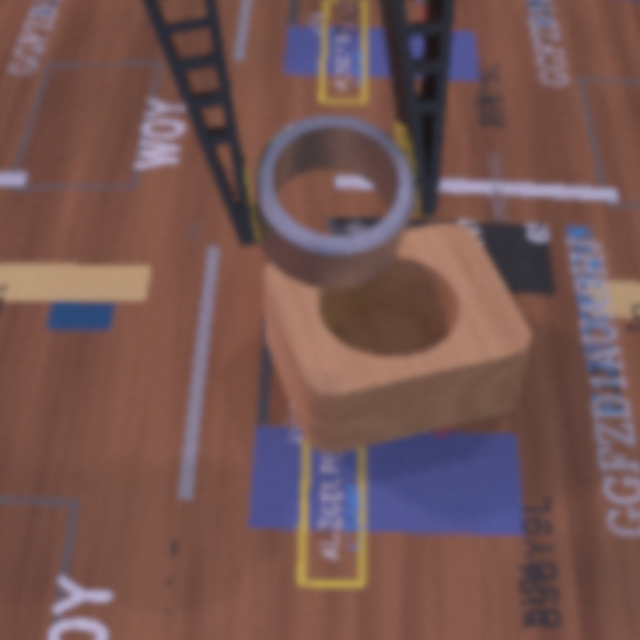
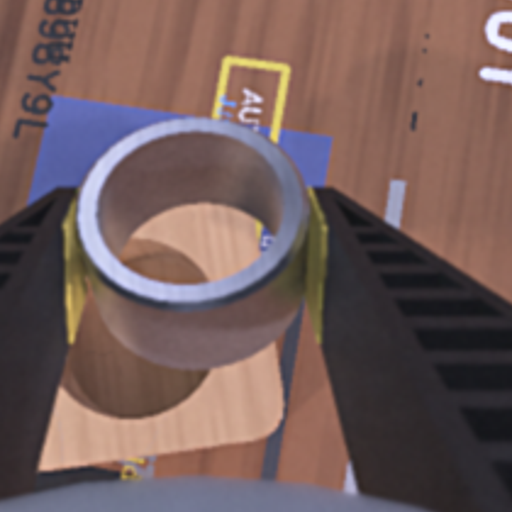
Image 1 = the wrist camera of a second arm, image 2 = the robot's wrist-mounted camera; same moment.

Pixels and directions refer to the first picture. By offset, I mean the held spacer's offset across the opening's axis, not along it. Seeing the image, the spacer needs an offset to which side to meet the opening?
The right
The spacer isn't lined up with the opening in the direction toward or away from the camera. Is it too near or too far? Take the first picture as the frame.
Too near
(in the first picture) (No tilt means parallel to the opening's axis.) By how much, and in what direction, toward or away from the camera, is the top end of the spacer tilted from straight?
20° toward the camera
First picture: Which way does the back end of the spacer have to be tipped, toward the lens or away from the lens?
Away from the lens
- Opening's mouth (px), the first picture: (388, 304)
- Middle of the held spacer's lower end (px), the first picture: (329, 220)
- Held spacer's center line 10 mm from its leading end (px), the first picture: (332, 200)
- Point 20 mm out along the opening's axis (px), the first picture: (393, 247)
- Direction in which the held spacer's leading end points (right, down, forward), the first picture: [-0.08, 0.25, 0.96]
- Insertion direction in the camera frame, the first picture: [-0.03, 0.58, 0.82]
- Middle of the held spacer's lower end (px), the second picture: (199, 272)
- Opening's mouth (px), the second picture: (131, 326)
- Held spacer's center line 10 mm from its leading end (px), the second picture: (194, 239)
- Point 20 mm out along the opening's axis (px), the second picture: (113, 312)
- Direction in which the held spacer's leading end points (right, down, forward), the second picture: [0.08, 0.55, 0.83]
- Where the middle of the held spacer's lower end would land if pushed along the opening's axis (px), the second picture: (214, 304)
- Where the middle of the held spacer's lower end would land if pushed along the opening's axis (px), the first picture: (326, 323)
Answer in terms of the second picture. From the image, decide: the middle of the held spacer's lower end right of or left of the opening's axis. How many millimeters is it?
16.7 mm right
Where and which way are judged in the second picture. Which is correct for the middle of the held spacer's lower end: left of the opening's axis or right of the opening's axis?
Right
